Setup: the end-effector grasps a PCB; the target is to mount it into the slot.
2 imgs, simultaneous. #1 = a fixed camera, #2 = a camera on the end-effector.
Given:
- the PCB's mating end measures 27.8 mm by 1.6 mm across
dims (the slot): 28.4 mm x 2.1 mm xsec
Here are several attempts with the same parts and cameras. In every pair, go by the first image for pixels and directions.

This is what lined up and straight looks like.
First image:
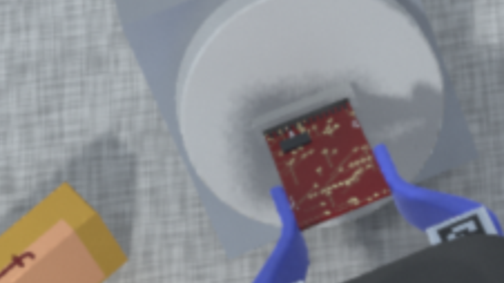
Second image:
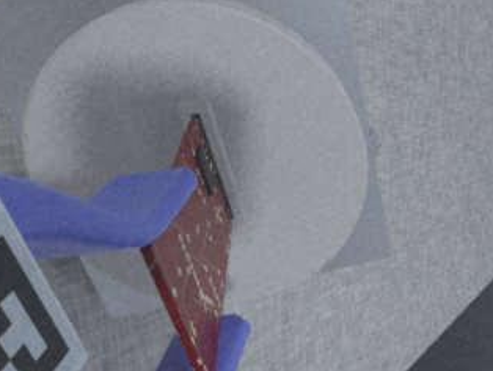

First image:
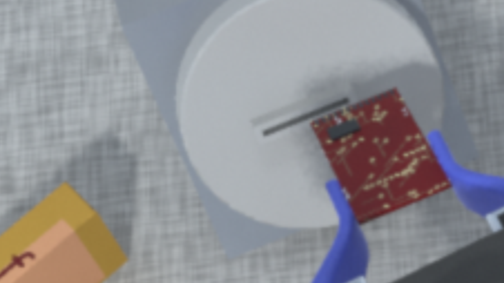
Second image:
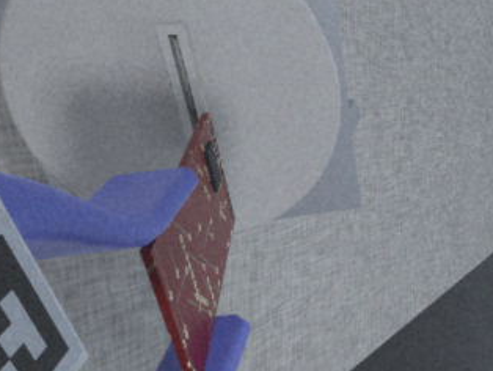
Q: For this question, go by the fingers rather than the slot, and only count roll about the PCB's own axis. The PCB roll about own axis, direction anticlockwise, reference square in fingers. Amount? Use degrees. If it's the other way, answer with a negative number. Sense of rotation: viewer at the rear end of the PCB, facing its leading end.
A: -5
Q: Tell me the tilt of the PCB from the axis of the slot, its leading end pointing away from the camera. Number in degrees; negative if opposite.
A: -3
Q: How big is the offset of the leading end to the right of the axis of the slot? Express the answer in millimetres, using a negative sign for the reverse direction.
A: 14.4
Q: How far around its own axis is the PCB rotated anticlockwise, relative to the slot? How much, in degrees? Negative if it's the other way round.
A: -1
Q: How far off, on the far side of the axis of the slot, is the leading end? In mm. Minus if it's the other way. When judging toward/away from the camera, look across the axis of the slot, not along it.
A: -5.4
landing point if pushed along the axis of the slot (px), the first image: (342, 83)
